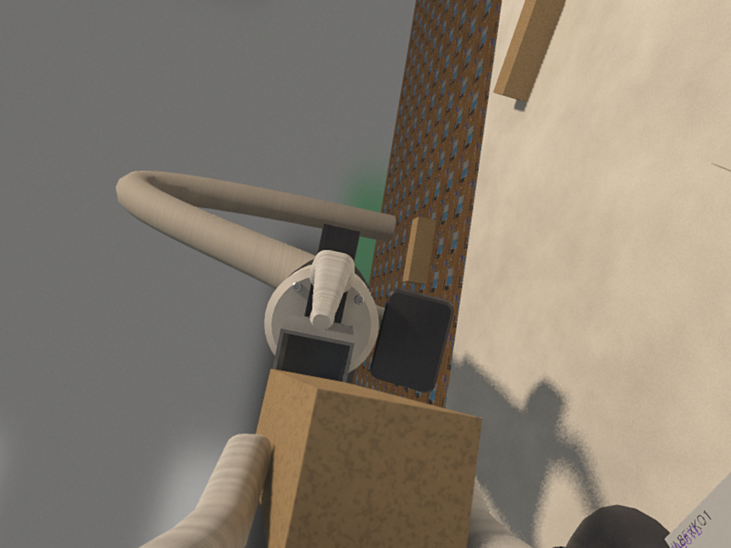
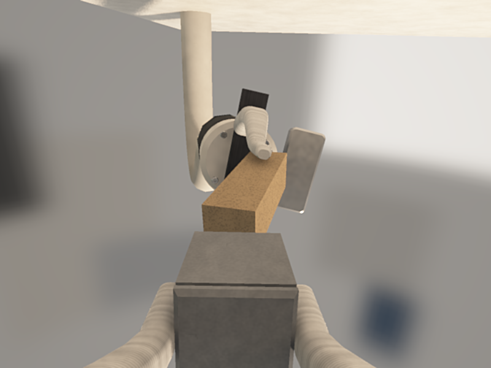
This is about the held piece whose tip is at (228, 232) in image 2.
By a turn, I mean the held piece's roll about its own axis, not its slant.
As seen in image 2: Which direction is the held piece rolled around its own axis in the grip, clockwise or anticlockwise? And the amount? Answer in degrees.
9° anticlockwise
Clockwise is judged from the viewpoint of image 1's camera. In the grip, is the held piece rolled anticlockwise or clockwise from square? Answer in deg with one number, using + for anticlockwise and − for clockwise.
-9
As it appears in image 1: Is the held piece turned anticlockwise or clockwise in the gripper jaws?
clockwise
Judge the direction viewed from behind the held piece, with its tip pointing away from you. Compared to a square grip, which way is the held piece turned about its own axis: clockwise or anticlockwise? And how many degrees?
9° clockwise
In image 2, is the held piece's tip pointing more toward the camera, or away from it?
toward
